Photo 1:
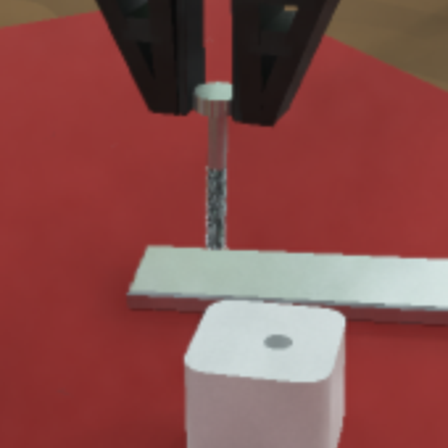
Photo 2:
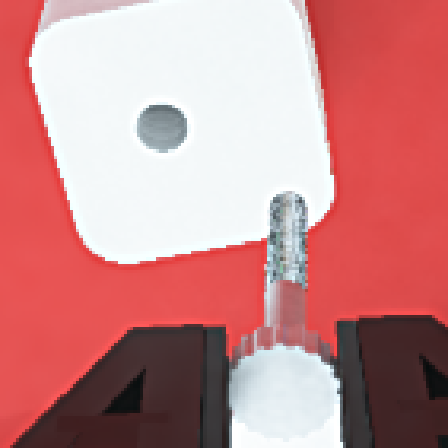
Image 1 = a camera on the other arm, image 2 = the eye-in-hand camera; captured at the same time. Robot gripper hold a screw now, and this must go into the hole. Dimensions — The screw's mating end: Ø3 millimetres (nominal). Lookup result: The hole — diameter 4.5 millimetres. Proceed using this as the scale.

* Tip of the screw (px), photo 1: (215,246)
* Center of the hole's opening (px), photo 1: (278,342)
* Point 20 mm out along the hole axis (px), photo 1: (278,224)
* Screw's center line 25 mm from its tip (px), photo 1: (218,93)
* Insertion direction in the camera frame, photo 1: [0.03, 0.91, 0.42]
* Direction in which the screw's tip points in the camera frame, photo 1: [-0.01, 0.89, 0.45]
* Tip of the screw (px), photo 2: (288,207)
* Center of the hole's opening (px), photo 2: (162,127)
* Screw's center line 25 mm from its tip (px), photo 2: (282,391)
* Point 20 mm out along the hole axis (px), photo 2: (151,246)
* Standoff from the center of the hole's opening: 14.6 mm
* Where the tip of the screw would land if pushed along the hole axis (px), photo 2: (283,124)
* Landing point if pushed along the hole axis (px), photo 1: (217,330)

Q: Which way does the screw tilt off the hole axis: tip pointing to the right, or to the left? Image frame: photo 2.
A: Right

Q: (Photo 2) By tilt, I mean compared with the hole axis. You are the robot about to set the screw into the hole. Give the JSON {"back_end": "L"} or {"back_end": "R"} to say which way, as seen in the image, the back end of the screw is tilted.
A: {"back_end": "L"}

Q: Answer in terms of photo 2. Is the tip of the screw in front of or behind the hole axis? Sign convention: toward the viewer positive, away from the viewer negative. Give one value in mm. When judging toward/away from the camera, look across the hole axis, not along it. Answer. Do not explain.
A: +0.5

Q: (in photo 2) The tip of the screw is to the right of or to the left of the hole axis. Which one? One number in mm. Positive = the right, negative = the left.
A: +10.1

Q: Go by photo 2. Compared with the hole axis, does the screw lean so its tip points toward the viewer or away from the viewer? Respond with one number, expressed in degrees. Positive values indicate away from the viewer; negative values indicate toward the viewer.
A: +1.0

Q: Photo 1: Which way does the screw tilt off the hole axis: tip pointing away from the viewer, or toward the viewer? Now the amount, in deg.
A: Away, 1.9°
